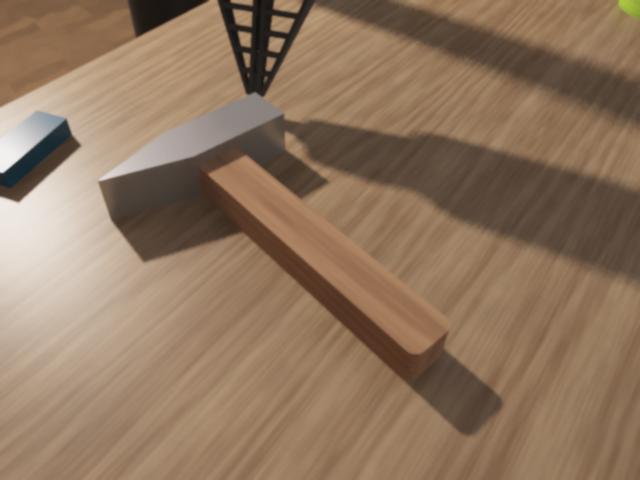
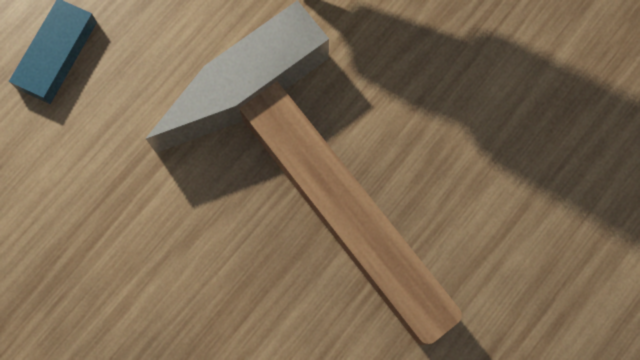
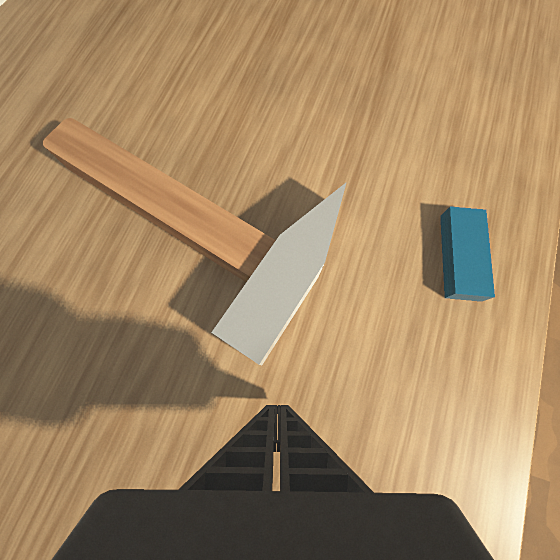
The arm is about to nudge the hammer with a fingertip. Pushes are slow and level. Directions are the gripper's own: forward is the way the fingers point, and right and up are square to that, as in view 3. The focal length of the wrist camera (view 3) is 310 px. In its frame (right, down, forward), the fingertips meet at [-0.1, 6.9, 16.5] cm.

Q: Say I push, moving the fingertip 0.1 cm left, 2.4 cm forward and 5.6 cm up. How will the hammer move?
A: It slides, and turns clockwise by about 20° (seen from above).
